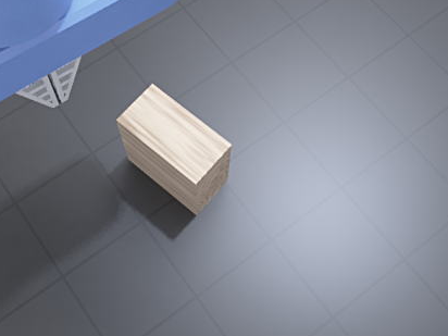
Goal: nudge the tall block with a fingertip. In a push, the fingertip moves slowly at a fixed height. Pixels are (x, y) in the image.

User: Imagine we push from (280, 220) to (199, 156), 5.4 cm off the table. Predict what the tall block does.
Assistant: It slides along with almost no turn.
